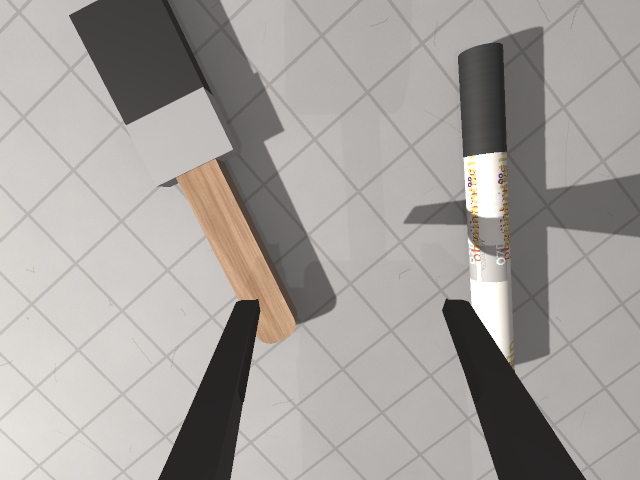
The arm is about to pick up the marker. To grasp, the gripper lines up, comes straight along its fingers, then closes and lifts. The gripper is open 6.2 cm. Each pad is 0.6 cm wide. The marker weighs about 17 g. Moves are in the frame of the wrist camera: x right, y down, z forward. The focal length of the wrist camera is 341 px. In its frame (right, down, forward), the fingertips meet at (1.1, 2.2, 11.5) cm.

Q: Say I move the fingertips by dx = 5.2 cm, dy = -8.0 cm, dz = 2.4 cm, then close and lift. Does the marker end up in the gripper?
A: Yes.

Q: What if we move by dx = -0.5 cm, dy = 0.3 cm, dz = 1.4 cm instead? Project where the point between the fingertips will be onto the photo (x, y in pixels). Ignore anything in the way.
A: (335, 306)

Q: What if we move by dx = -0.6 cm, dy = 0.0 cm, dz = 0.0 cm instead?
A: (333, 304)

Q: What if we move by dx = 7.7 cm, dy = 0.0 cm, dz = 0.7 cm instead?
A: (563, 300)

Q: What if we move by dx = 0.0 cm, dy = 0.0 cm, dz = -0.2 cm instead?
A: (352, 305)

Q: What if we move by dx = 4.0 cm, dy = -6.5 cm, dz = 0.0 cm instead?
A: (469, 110)

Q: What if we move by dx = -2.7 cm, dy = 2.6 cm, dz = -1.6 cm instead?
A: (265, 403)
